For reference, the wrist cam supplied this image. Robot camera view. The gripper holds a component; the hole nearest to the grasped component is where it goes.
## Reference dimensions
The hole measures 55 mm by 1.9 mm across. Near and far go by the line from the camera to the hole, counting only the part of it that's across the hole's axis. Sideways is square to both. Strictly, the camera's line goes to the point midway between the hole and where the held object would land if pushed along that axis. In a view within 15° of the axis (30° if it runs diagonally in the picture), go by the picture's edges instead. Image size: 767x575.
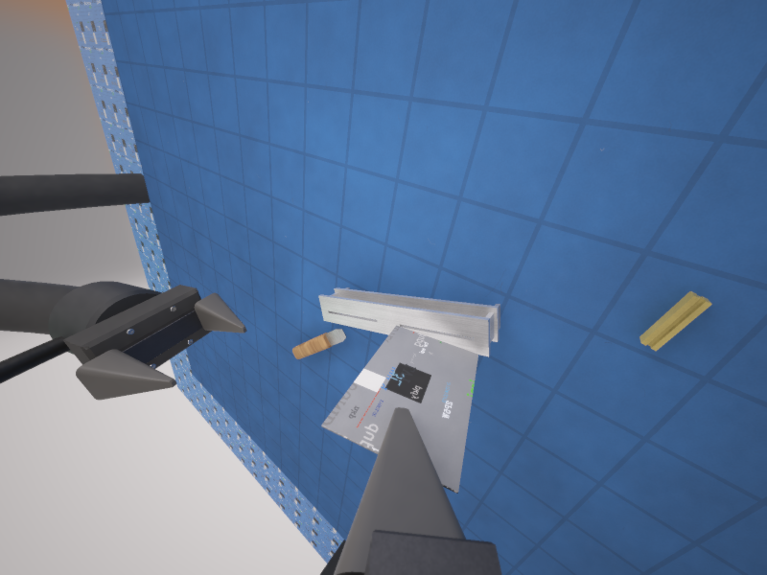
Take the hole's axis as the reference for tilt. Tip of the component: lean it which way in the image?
Right
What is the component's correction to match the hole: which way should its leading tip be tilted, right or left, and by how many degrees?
Right, 10.6 degrees
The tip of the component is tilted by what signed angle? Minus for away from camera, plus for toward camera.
-9.0°
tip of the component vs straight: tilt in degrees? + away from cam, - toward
+9.0°
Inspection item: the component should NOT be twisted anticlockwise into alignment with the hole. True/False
False
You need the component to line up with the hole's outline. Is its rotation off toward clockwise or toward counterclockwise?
It's off toward clockwise.
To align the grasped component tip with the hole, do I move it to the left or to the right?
Left
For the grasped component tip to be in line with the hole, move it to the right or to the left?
Left
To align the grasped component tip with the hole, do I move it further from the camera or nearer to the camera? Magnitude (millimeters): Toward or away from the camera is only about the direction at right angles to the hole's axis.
Further, 3.6 mm
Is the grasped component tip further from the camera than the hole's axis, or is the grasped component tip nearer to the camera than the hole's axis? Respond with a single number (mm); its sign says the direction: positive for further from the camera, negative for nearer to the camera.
-3.6
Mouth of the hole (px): (433, 331)
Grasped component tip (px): (435, 339)
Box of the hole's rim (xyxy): [400, 324, 473, 340]
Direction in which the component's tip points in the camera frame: [0.35, -0.33, 0.88]
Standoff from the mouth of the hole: 8.6 mm
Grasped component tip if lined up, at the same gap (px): (427, 337)
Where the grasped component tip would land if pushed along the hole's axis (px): (441, 333)
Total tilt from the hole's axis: 13.9°
